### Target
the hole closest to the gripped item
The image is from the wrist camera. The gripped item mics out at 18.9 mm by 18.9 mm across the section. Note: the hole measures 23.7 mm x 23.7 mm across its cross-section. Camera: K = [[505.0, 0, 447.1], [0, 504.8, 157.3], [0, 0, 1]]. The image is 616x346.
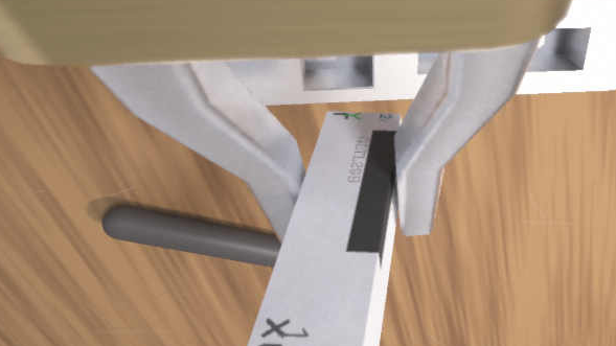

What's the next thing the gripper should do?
Swing the gripped item's back end 15 deg to the right and 11 deg nearer to the camera, pivoting on its tip. Twist it 3 deg clockwise, as seen from its back end. Shift the gripped item 0.53 cm to the left and 0.73 cm nearer to the camera. Then push it straight in.

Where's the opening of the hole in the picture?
(337, 55)

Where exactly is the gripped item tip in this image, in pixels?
(367, 139)

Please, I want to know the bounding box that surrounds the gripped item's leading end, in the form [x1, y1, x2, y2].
[329, 111, 402, 165]

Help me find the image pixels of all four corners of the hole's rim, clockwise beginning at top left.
(297, 21), (371, 20), (373, 86), (304, 89)

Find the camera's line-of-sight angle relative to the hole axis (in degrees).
19 deg

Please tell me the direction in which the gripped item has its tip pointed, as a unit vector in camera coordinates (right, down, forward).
[0.03, -0.68, 0.74]

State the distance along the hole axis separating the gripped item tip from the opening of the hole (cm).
4.74 cm

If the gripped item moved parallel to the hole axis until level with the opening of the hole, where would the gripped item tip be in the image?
(355, 74)

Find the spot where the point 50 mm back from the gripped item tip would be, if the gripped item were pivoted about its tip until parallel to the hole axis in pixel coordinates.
(390, 267)
